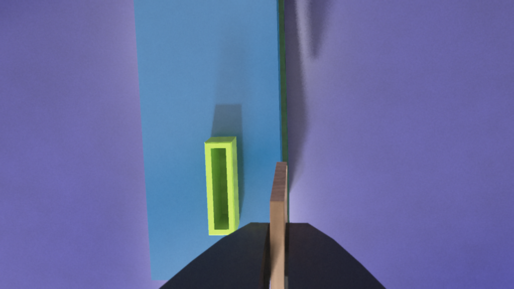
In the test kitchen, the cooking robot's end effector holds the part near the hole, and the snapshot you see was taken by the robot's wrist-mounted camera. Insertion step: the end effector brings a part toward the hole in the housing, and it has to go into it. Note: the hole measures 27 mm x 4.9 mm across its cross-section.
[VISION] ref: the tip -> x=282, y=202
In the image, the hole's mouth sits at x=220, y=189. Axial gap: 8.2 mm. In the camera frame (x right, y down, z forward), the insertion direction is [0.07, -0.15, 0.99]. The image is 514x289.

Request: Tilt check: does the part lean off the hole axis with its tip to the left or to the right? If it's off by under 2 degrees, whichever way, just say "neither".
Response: neither
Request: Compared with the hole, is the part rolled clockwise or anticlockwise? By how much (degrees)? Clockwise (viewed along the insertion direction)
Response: clockwise, 1 degree
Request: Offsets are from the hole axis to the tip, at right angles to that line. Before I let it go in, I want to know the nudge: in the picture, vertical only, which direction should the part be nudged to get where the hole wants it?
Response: Up
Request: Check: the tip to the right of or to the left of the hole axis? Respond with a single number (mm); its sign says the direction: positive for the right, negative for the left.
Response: 20
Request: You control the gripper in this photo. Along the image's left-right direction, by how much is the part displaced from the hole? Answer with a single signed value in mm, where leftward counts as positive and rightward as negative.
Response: -20 mm
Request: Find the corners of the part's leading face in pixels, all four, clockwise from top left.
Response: x=276, y=161, x=286, y=161, x=287, y=242, x=277, y=241
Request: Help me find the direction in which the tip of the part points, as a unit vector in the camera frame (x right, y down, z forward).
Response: [0.07, -0.15, 0.99]
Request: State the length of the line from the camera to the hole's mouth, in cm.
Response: 16.9 cm
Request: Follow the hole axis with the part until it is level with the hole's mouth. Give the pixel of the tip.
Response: x=282, y=195
